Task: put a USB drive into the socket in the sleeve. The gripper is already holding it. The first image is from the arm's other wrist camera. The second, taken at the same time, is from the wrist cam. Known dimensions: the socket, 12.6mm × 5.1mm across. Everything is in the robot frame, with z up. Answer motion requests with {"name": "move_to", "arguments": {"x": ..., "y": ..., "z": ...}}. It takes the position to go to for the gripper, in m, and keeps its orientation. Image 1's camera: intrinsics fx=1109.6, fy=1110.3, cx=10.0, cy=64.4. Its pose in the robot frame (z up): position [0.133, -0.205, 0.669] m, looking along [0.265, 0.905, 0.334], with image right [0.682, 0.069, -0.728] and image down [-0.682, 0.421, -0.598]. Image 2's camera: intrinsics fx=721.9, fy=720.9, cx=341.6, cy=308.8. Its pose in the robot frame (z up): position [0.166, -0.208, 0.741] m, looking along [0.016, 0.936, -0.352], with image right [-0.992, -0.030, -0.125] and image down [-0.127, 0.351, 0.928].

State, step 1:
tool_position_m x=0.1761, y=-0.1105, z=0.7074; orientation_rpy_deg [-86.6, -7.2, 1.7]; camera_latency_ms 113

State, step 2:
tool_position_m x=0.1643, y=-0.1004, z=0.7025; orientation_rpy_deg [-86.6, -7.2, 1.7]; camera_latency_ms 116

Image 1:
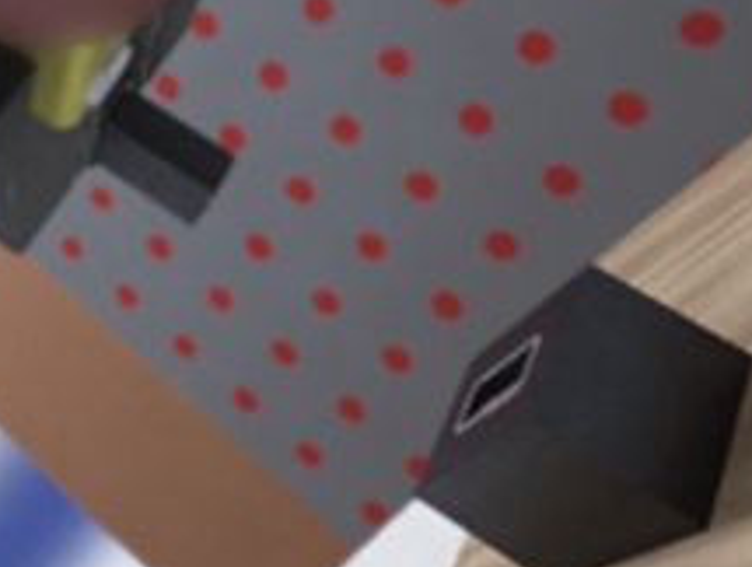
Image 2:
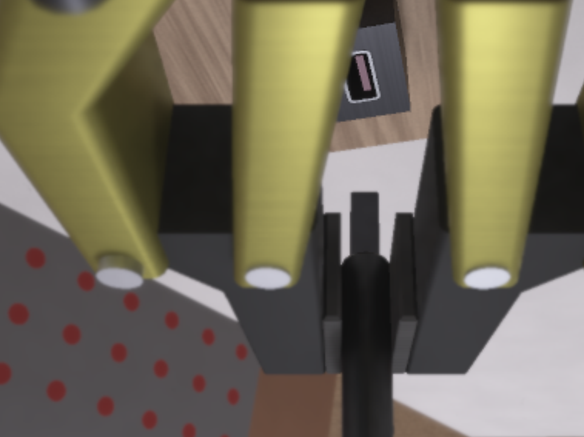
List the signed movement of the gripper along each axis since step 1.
x=-0.0118, y=0.0101, z=-0.0049
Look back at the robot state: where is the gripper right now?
x=0.1643, y=-0.1004, z=0.7025
